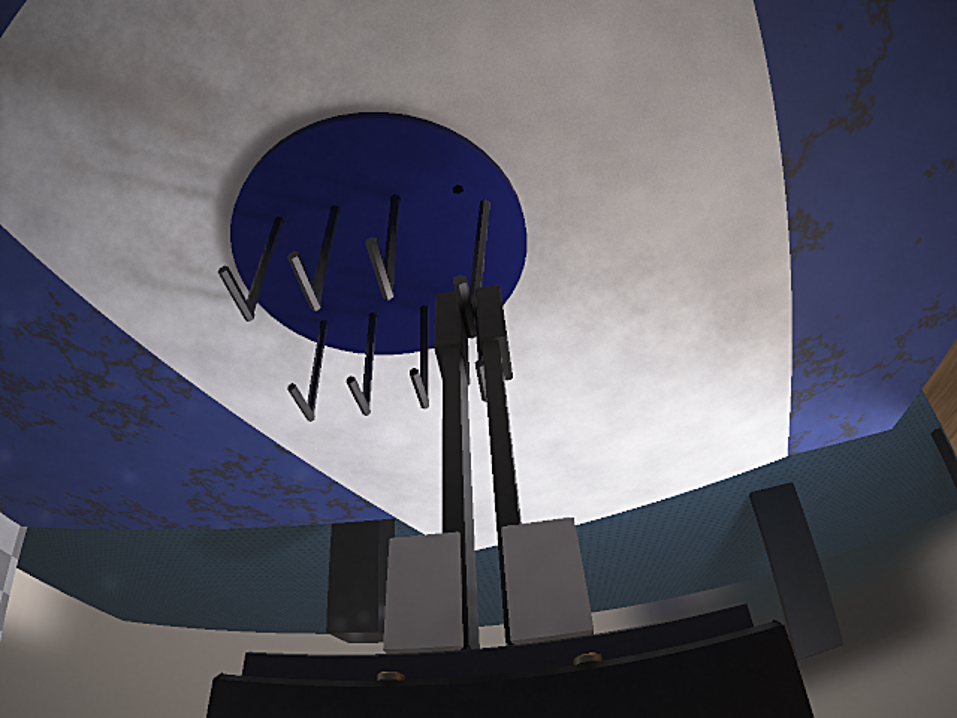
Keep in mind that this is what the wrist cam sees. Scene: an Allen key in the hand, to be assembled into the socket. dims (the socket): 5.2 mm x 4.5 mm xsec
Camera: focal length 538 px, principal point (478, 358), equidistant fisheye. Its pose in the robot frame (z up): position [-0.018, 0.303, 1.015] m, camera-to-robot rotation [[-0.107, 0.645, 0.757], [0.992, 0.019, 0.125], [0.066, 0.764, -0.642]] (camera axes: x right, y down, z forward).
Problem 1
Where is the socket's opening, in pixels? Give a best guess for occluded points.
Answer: (458, 189)
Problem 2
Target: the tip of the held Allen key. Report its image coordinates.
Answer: (484, 203)
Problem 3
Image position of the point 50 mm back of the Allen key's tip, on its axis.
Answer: (475, 292)
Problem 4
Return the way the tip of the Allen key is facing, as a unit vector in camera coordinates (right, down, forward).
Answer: [0.08, -0.81, 0.58]
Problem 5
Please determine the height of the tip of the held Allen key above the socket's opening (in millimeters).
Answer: 19.6 mm
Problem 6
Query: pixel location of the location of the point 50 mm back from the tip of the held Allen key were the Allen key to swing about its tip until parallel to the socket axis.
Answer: (496, 284)
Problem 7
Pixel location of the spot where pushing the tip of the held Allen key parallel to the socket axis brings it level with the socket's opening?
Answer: (481, 178)
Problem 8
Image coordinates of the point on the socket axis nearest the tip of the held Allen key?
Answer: (459, 214)
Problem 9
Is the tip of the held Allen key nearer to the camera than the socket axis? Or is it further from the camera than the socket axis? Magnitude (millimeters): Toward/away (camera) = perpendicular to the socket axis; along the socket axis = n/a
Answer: nearer, 4.3 mm
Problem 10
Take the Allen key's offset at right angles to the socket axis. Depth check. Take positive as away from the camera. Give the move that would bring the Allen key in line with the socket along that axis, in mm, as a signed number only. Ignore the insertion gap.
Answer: +4.3
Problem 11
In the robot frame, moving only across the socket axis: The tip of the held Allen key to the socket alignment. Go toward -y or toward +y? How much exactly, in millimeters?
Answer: -y, 9.7 mm
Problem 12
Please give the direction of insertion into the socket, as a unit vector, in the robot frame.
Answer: [0.00, 0.00, -1.00]
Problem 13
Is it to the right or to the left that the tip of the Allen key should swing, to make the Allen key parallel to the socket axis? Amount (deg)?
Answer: left, 8°
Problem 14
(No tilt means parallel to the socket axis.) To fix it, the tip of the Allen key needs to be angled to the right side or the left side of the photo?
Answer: It needs to be angled to the left side.
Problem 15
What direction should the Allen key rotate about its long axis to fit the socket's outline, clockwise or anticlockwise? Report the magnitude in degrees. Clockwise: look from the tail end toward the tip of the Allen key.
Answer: Can't tell exactly from this view: probably between 28° clockwise and 14° anticlockwise. I'd look again from closer, or from another side.
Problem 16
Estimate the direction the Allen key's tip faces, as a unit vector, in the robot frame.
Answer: [-0.09, 0.13, -0.99]
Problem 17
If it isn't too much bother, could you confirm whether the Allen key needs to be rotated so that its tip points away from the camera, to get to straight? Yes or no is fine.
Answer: Yes
